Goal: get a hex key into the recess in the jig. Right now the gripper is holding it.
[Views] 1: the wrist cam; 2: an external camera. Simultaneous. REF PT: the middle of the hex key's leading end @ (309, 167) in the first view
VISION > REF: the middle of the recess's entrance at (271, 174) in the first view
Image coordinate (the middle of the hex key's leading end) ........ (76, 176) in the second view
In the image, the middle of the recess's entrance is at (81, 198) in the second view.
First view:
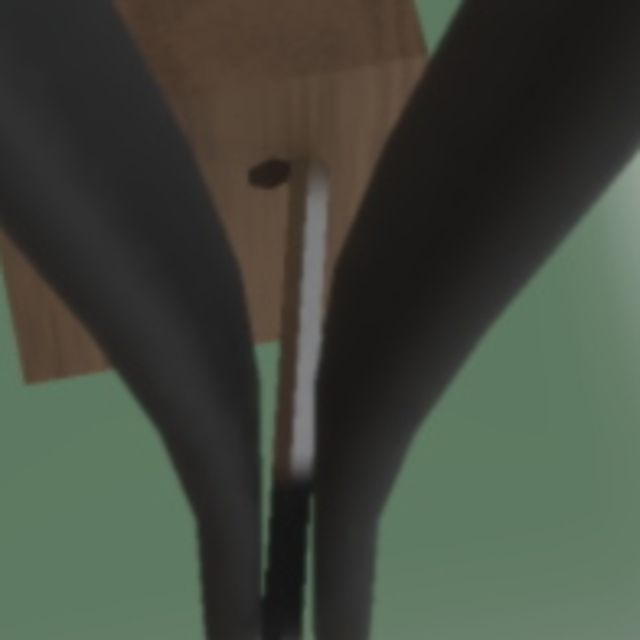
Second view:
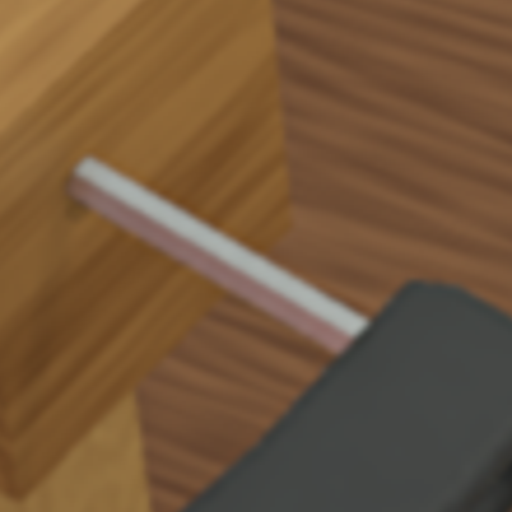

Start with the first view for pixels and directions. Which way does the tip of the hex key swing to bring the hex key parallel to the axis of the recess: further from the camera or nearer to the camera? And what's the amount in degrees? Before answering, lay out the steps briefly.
If it were straight, the hex key would be seen about 55° from end-on
It's seen about 57° from end-on
Its back end leans 57 - 55 = 2° further from the camera, so its tip points nearer to the camera
Answer: Further, 2°

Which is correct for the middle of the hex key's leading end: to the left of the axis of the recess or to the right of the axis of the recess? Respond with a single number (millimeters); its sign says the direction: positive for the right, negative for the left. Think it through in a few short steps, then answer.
Tip at (309, 167), recess at (271, 174)
Gap along the axis ≈ 0.4 mm
Pushed straight in, it lands at (308, 162)
Its miss has a component of 39.3 px to the right
Scale that way ≈ 14.73 px/mm
Offset = 39.3 / 14.73 = 2.7 mm
Answer: 2.7

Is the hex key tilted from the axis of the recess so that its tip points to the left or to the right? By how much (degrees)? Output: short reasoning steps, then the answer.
Tip at (309, 167)
30 mm back along its center line: (286, 572)
If it were straight, that would be at (404, 554)
The difference has a component of 119.3 px to the left
At about 15.7 px/mm, that's 119.3 / 15.7 = 7.6 mm
Its back end leans asin(7.6 / 30) = 15° that way, so its tip points to the right
Answer: Right, 15°
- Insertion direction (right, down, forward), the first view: [-0.20, -0.91, 0.35]
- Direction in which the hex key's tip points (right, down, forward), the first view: [0.05, -0.95, 0.31]
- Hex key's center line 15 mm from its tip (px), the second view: (273, 292)
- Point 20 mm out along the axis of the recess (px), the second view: (338, 309)
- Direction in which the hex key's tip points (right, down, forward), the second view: [-0.85, -0.47, 0.24]
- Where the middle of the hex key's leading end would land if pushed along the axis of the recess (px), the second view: (71, 173)

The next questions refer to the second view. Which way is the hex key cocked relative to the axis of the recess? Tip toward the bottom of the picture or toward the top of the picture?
Up
